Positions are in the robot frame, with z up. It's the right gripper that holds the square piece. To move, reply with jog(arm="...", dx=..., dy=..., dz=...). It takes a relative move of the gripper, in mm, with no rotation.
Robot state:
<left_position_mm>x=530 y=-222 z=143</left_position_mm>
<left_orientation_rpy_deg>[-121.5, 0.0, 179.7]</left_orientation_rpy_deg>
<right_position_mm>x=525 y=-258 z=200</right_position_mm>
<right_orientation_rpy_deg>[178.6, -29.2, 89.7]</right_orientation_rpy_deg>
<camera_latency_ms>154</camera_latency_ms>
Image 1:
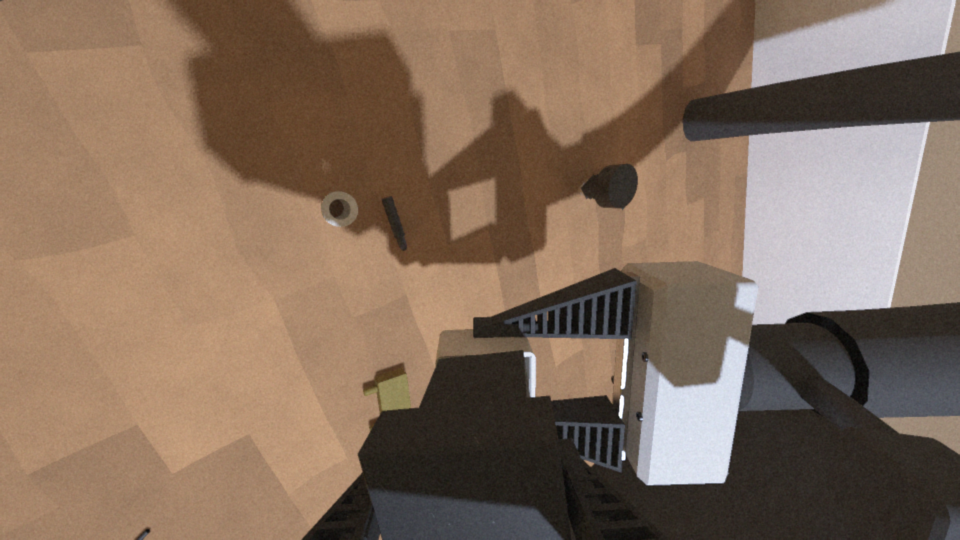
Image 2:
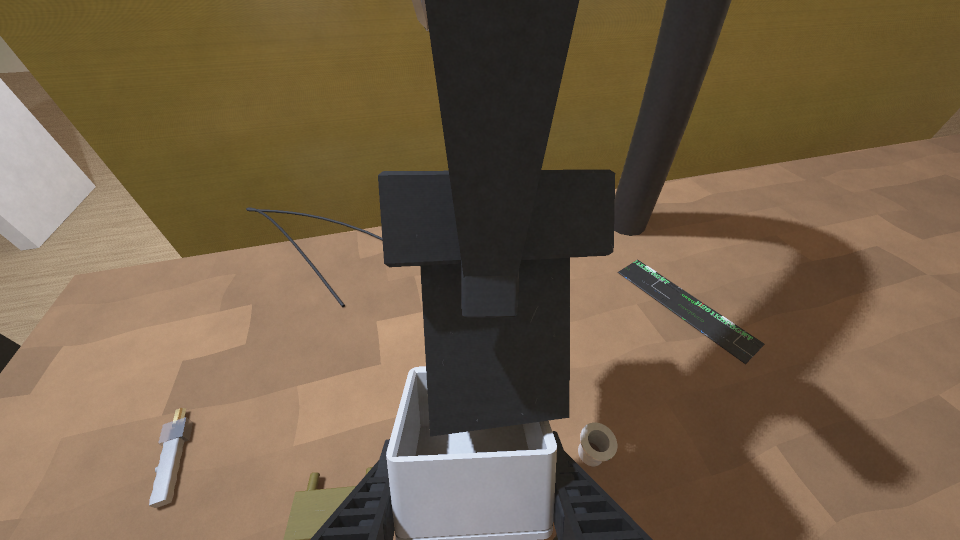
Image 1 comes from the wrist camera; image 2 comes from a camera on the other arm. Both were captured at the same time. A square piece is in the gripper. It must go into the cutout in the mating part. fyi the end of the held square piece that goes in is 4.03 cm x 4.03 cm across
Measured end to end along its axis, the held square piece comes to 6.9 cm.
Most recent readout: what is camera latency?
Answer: 154 ms

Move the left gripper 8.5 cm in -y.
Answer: jog(arm="left", dx=0, dy=-85, dz=0)
